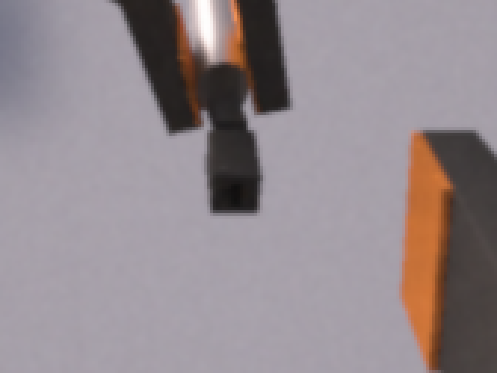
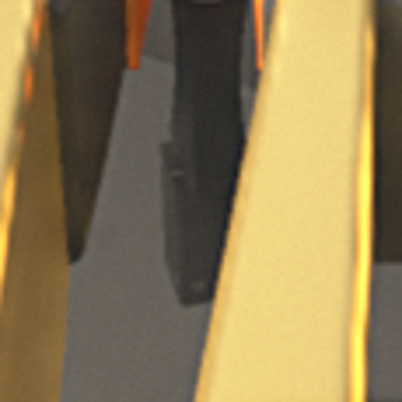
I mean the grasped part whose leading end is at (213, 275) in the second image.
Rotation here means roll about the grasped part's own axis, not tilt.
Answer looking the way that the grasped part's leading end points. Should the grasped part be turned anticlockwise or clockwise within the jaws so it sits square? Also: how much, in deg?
Clockwise, 16°
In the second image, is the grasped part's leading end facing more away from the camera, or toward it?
Away
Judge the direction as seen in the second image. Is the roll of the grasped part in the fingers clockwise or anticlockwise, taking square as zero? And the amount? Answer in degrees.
Anticlockwise, 16°
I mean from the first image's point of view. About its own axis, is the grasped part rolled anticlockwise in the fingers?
No
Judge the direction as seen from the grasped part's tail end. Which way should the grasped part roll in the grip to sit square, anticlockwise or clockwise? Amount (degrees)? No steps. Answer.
Clockwise, 16°
